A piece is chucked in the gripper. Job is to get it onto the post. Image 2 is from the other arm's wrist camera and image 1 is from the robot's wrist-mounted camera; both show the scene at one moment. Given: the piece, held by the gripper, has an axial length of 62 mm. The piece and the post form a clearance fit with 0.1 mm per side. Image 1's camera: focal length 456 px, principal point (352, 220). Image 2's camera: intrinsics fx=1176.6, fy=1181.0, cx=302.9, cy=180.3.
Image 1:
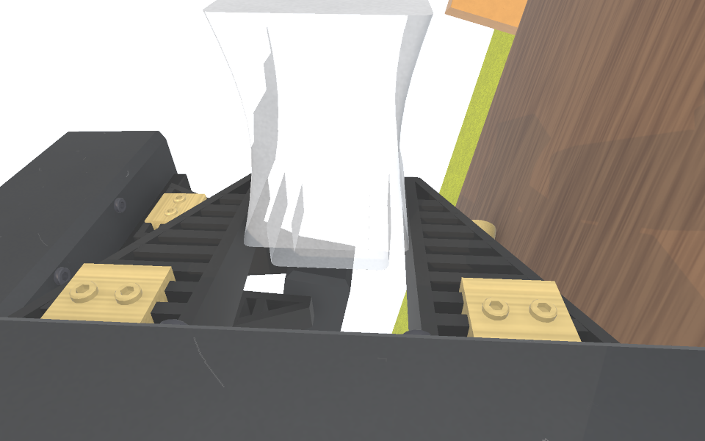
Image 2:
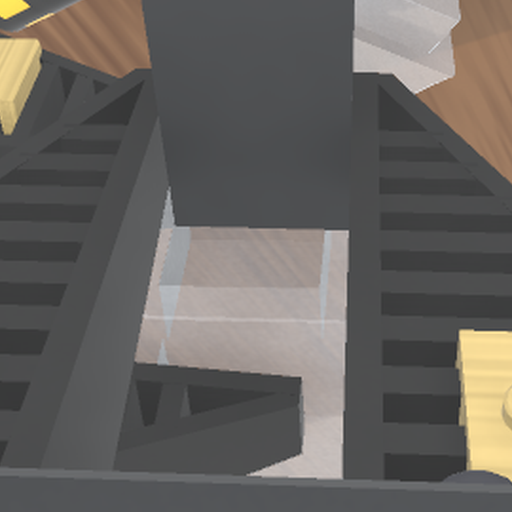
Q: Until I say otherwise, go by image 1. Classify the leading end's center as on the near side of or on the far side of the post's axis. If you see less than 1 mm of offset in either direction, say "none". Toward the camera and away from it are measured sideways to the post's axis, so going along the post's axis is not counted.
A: Near side
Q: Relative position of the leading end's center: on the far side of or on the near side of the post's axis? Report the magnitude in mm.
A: Near side, 3.3 mm
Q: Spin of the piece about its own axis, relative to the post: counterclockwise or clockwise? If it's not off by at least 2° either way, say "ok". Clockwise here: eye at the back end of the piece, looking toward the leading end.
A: ok
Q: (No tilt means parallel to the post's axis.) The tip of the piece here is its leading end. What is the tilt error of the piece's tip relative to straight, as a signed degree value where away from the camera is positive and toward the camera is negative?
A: -2.0°
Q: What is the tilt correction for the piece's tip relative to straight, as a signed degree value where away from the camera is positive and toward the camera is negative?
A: +2.0°
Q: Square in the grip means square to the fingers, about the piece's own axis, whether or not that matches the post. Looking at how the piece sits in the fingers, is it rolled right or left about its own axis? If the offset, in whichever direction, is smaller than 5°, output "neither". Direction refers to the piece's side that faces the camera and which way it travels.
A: neither
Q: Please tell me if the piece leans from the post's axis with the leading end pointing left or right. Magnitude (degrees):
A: Right, 9.4°
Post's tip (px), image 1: (322, 257)
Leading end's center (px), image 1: (333, 232)
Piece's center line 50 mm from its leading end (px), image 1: (329, 50)
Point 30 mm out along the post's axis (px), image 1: (337, 175)
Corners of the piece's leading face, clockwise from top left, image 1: (289, 200), (387, 203), (388, 271), (269, 266)
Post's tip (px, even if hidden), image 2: (268, 175)
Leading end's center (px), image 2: (247, 233)
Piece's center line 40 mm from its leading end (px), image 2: (266, 436)
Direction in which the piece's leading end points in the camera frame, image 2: [-0.04, -0.78, -0.62]
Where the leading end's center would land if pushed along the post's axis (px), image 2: (242, 162)
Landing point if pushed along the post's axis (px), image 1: (327, 265)
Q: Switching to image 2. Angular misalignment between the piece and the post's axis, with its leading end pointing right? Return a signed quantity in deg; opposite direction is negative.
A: -0.8
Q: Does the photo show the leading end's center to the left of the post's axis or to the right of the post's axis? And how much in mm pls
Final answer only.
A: Left, 3.0 mm
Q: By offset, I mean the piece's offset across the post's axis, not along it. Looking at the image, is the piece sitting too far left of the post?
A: Yes
